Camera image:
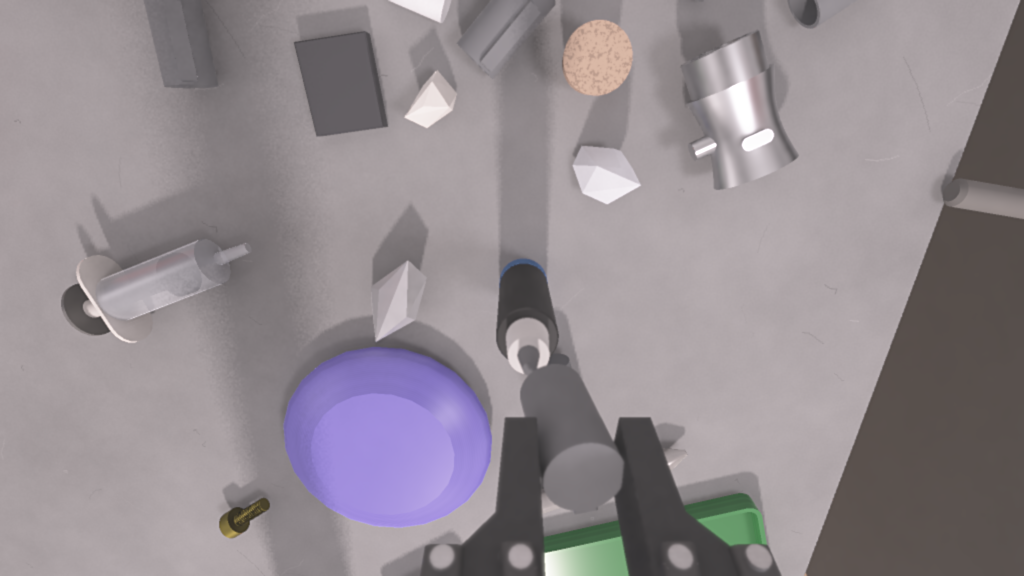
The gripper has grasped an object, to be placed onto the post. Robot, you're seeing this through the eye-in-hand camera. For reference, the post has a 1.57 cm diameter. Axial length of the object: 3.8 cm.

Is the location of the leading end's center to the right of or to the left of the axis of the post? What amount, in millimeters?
right, 6.2 mm
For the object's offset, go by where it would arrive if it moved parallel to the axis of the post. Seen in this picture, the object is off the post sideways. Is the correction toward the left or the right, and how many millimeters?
Toward the left, 6.2 mm
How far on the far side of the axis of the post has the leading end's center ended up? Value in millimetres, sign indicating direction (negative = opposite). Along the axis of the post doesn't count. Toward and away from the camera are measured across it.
4.8
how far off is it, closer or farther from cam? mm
farther, 4.8 mm
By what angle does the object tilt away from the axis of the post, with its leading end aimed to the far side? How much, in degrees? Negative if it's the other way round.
-3.5
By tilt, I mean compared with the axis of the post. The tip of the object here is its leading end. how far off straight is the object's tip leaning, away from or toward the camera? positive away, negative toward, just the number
-3.5°
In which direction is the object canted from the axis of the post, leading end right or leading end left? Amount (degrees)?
left, 7.3°
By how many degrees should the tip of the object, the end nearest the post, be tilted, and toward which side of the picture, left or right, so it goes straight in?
7.3° to the right
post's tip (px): [529, 369]
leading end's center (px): [551, 392]
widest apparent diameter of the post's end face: 15 px
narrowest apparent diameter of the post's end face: 13 px
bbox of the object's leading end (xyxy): [519, 363, 583, 419]
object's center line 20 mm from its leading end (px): [567, 431]
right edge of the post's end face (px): [536, 368]
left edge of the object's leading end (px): [519, 397]
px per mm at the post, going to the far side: 2.8
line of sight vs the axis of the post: 27.2°
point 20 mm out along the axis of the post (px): [531, 401]
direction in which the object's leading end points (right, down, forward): [-0.12, -0.36, 0.92]
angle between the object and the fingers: 18.3°
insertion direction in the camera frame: [0.01, -0.32, 0.95]
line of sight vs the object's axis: 34.4°
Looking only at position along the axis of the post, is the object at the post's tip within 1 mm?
no
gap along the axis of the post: 7.7 mm
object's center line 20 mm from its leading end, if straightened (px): [557, 429]
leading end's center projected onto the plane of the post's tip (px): [550, 380]
